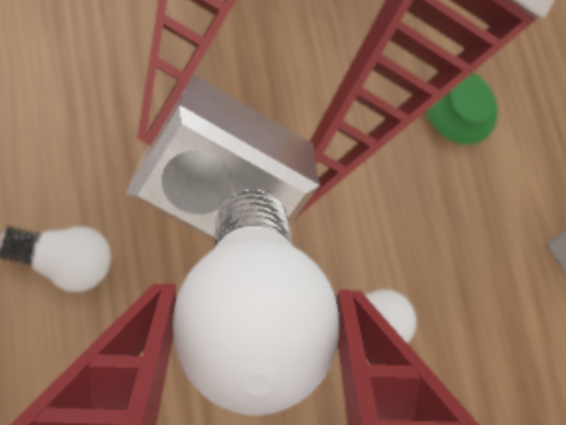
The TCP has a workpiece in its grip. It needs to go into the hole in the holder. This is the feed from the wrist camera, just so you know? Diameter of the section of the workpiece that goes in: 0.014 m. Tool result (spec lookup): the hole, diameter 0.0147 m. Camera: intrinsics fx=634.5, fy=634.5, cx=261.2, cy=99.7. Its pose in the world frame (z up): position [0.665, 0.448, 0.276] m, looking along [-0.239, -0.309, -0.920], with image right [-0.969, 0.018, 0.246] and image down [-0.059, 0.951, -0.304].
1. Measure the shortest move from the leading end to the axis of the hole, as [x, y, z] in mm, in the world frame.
[11.3, -2.8, -1.0]
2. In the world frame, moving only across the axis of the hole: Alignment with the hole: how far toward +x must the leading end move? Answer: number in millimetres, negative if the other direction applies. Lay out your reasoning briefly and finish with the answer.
Move to the right ≈ -11.6 mm, along [-0.98, 0.14, 0.17]
Move further from the camera ≈ -1.5 mm, along [0.00, 0.77, -0.64]
x: -11.6 × -0.98 + -1.5 × 0.0 = 11.4 mm
Final answer: 11.4
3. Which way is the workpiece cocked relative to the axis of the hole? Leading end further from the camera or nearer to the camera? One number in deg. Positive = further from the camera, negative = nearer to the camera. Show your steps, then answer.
Leading end at (252,219)
30 mm back along its center line: (256,325)
If it were straight, that would be at (245,328)
The difference has a component of 3.7 px nearer to the camera
At about 5.54 px/mm, that's 3.7 / 5.54 = 0.7 mm
Its tail end leans asin(0.7 / 30) = 1° that way, so its leading end points further from the camera
Final answer: 1
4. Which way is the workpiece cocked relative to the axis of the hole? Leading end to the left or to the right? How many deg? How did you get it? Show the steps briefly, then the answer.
Leading end at (252,219)
30 mm back along its center line: (256,325)
If it were straight, that would be at (245,328)
The difference has a component of 9.8 px to the right
At about 6.83 px/mm, that's 9.8 / 6.83 = 1.4 mm
Its tail end leans asin(1.4 / 30) = 3° that way, so its leading end points to the left
Final answer: left, 3°
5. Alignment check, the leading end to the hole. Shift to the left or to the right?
left
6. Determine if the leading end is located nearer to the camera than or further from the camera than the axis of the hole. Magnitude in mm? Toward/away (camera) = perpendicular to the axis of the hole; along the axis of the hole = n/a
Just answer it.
further, 1.5 mm
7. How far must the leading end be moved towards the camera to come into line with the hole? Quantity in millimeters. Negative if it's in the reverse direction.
1.5
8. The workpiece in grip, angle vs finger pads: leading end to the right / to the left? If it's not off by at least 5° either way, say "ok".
ok
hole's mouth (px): (197,182)
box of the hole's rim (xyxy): [161, 150, 233, 214]
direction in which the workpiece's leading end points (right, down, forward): [-0.03, -0.34, 0.94]
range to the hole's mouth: 13.0 cm
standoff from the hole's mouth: 8.6 mm
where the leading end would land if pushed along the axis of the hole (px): (253,197)
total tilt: 3°
